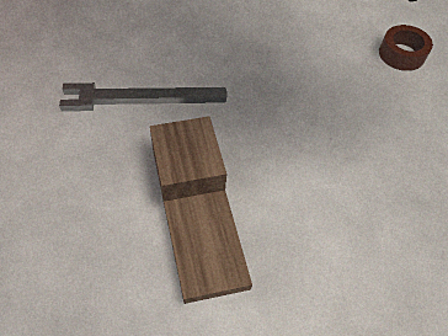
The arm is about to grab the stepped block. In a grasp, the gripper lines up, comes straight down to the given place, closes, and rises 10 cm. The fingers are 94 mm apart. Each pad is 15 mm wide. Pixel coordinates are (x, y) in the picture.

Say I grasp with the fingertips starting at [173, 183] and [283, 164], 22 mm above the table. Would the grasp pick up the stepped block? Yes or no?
No
